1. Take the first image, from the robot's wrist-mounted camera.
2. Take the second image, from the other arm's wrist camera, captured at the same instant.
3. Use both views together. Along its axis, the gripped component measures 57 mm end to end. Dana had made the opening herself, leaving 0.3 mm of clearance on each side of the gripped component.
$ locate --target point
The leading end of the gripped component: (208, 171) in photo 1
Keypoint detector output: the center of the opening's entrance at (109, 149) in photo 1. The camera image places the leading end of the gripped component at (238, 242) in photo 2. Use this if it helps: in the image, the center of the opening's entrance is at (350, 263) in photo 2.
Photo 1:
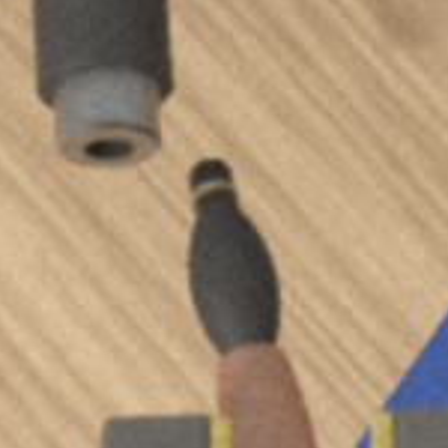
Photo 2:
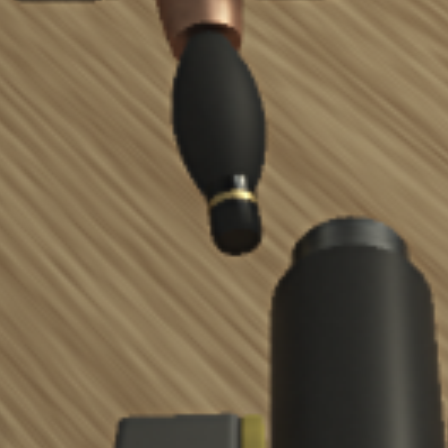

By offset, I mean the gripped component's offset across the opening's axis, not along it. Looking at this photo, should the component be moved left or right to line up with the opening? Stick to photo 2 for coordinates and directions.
It should be moved right.
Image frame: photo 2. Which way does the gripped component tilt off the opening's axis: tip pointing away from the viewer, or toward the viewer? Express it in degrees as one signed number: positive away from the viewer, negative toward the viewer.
+17
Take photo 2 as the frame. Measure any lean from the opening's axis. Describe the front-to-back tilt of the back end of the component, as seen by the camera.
Leaning toward the camera
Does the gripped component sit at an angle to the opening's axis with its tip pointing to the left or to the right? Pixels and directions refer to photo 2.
right
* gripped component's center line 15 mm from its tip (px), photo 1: (237, 300)
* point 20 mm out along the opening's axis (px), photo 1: (121, 352)
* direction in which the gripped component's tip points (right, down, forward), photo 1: [-0.17, -0.88, 0.43]
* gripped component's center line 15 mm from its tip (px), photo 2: (216, 104)
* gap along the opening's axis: 3.1 mm
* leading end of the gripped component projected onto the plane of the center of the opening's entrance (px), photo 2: (237, 265)
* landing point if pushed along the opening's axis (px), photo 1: (206, 140)
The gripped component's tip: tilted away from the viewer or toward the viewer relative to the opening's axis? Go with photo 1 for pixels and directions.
away
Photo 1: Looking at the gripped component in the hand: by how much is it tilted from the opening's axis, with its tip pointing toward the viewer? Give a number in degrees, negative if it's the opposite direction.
-17
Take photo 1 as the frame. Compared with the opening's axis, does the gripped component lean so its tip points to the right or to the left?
left
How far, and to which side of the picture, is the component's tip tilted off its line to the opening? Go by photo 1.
6° to the left
